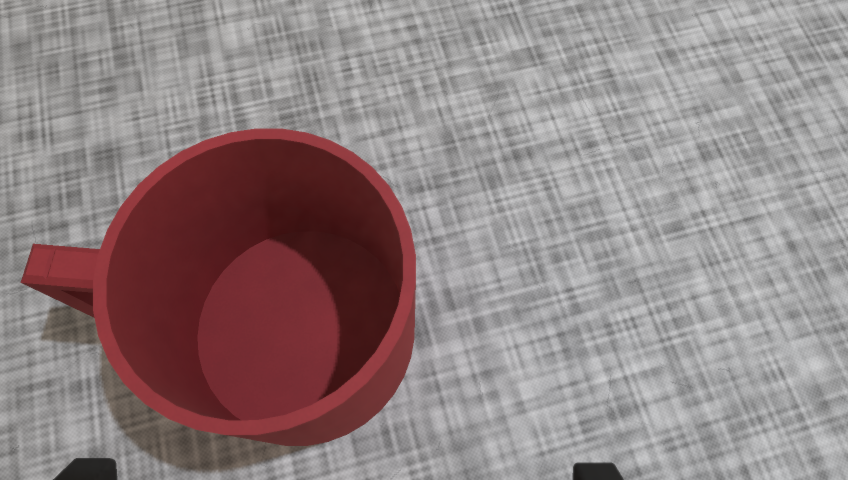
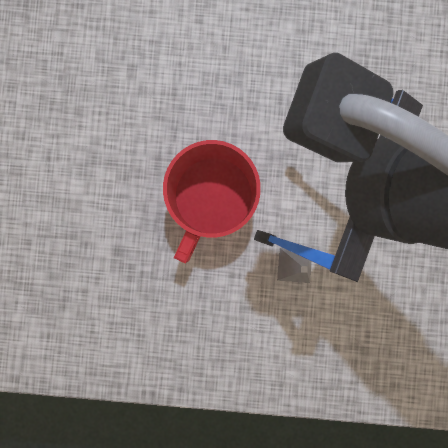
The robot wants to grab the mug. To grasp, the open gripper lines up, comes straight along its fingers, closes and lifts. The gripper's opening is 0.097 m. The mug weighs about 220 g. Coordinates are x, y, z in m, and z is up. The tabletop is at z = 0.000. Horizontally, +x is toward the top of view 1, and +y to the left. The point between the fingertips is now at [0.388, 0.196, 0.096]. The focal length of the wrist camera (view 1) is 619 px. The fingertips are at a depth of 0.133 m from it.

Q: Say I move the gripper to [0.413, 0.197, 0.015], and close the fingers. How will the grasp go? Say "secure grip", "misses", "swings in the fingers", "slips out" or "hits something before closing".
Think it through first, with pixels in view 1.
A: Open fingertips: [230, 396] and [507, 399]
Their height above the table: 0.015 m
Way in: a finger hits the mug at [204, 418].
Answer: hits something before closing
